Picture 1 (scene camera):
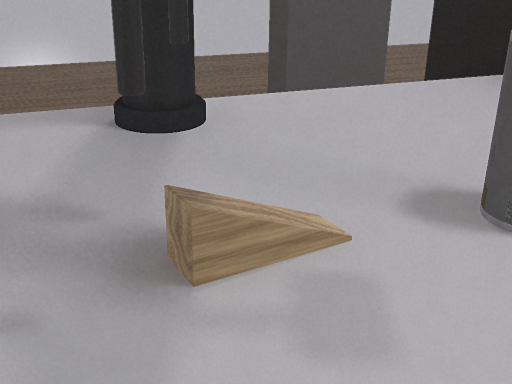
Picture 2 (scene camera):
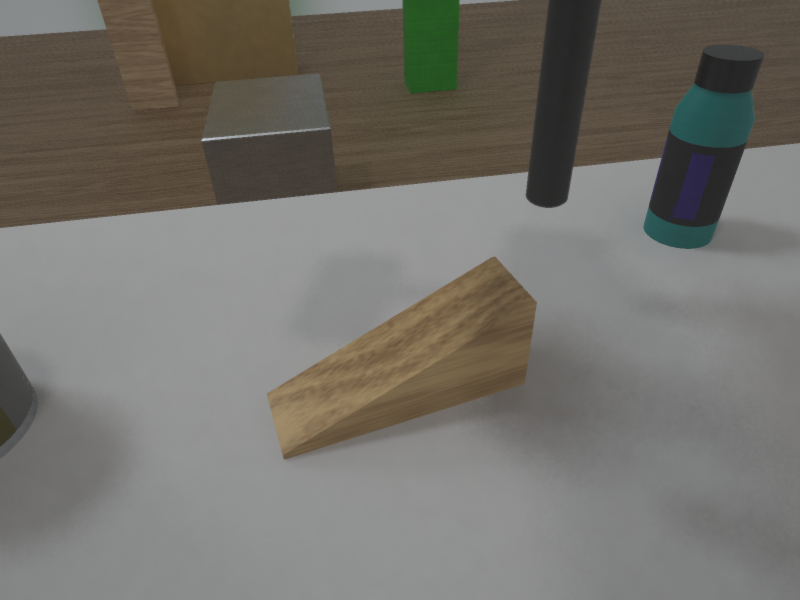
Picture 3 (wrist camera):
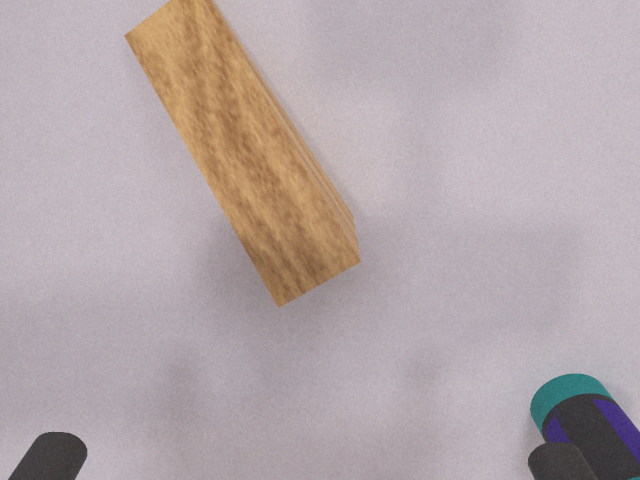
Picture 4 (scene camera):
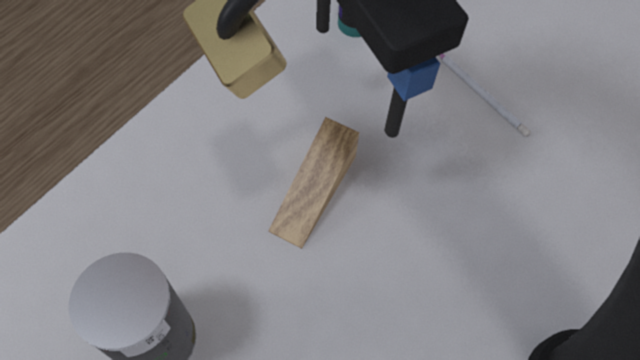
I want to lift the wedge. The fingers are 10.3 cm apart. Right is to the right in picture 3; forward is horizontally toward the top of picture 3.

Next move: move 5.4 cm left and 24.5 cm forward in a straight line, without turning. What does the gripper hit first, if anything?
The can
